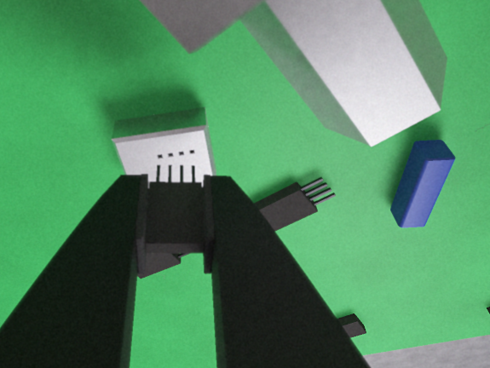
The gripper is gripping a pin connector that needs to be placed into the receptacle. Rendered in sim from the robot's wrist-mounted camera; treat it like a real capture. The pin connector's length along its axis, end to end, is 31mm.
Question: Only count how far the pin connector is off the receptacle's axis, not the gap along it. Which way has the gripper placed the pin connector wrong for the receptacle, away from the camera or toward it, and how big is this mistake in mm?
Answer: Toward the camera, 1.5 mm.

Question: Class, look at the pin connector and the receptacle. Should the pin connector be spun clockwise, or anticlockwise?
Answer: anticlockwise

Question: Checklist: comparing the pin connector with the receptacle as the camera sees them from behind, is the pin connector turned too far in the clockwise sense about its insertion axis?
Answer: Yes

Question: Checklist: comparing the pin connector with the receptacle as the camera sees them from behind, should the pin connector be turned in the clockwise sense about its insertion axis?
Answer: No
